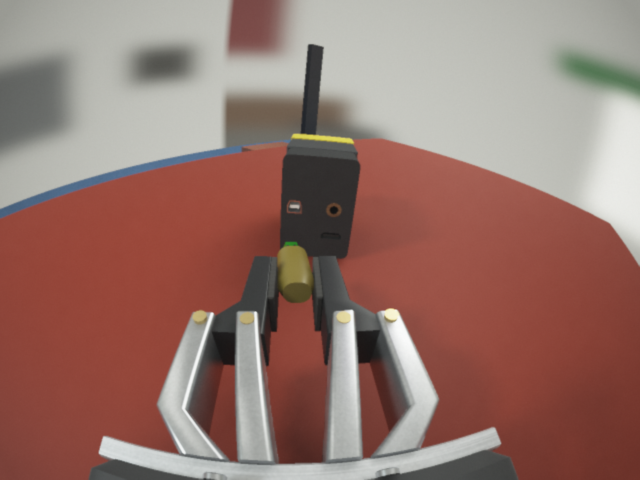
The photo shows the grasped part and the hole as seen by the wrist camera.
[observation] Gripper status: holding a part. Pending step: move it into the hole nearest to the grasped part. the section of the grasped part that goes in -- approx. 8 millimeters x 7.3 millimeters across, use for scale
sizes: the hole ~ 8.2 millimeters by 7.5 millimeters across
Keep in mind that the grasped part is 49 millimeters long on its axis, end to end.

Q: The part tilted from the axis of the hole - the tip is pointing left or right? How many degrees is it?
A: left, 6°
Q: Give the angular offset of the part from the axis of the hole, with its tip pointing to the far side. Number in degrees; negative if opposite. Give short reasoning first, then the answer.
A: If it were straight, the part would be seen about 32° from end-on
It's seen about 19° from end-on
Its tail end leans 32 - 19 = 13° to the near side, so its tip points to the far side
=> +13
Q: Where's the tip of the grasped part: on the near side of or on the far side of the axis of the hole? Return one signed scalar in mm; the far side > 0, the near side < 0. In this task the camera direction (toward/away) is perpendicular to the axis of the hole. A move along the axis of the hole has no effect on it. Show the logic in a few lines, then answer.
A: Tip at (290, 248), hole at (294, 206)
Gap along the axis ≈ 48.7 mm
Pushed straight in, it lands at (298, 211)
Its miss has a component of 3.3 px to the far side
Scale that way ≈ 1.36 px/mm
Offset = 3.3 / 1.36 = 2.4 mm
=> +2.4
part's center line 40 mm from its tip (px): (295, 281)
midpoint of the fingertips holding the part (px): (295, 274)
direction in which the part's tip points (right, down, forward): [-0.14, -0.30, 0.94]
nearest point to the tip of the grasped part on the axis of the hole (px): (285, 243)
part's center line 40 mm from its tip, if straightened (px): (281, 299)
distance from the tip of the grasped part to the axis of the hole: 4.0 mm
